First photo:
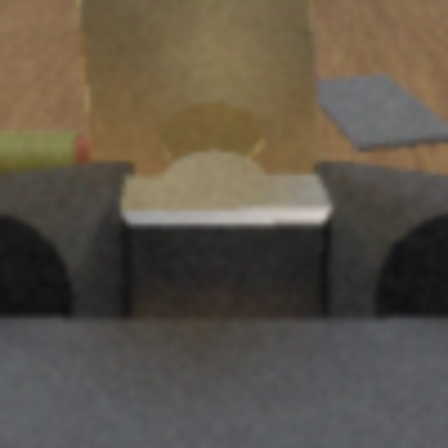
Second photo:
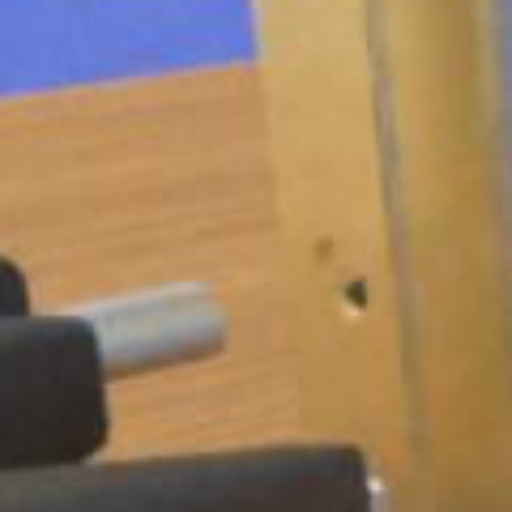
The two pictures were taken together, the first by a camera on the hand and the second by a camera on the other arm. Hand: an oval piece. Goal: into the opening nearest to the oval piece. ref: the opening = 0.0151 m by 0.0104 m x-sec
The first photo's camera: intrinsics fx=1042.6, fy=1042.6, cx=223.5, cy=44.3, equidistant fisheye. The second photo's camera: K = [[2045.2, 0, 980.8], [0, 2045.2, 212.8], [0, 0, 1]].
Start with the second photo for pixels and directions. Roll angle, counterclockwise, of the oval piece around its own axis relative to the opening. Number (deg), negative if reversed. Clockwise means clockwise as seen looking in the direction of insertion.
-3
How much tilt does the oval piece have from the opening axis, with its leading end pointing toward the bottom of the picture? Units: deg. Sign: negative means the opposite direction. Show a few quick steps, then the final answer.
Leading end at (201, 319)
10 mm back along its center line: (121, 337)
If it were straight, that would be at (120, 339)
The difference has a component of 1.4 px toward the top of the picture
At about 8.28 px/mm, that's 1.4 / 8.28 = 0.2 mm
Its tail end leans asin(0.2 / 10) = 1° that way, so its leading end points toward the bottom of the picture
Answer: 1
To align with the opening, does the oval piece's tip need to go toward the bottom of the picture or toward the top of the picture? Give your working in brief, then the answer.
Leading end at (201, 319), opening at (339, 277)
Gap along the axis ≈ 18.6 mm
Pushed straight in, it lands at (342, 284)
Its miss has a component of 7.6 px toward the bottom of the picture
Scale that way ≈ 7.7 px/mm
Offset = 7.6 / 7.7 = 1.0 mm
Answer: Up
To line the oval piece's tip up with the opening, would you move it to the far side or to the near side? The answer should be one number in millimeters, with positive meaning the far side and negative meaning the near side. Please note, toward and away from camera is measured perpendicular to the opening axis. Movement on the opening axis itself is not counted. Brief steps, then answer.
The second photo: leading end at (201, 319), opening at (339, 277)
The first photo: leading end at (214, 185), opening at (211, 137)
Let g be the gap along the axis, d the offset away from the second photo's camera, and s the offset downward in the second photo
s ≈ 1.0 mm
In the second photo it looks 17.1 mm out along the axis: 0.92 g + 0.38 d = 17.1
In the first photo it looks 0.6 mm across the axis (right is positive): -0.9 d + 0.43 s = 0.6
Solving: g = 18.7 mm, d = -0.2 mm
Answer: 0.2
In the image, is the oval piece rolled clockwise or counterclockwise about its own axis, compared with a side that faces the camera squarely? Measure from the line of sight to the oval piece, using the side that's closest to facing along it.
Clockwise
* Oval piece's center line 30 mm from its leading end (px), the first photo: (222, 272)
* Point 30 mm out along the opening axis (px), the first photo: (208, 210)
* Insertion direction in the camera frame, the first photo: [0.00, -0.20, 0.98]
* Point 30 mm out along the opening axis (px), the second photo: (105, 334)
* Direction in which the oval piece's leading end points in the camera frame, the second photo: [0.71, -0.19, 0.67]
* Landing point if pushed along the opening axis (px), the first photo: (215, 143)
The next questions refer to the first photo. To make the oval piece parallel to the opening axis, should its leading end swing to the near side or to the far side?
Near side
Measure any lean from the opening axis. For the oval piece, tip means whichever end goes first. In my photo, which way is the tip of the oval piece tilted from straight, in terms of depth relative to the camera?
Away from the camera
